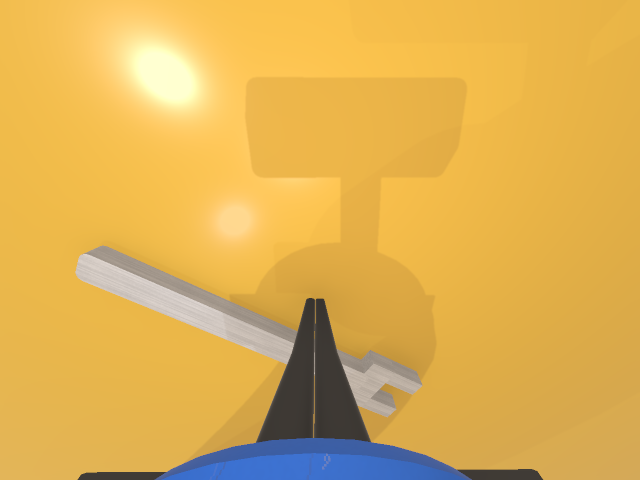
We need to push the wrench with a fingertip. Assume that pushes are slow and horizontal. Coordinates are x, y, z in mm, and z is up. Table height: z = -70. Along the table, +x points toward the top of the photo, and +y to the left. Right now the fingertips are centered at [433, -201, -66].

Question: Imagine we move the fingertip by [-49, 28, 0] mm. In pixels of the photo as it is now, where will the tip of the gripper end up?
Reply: [268, 377]

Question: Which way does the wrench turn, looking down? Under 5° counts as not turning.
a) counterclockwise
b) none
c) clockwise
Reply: c

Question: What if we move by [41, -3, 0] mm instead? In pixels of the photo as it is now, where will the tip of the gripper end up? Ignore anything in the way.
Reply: [320, 230]

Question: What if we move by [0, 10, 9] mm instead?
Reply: [294, 321]

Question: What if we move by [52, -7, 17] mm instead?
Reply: [333, 216]
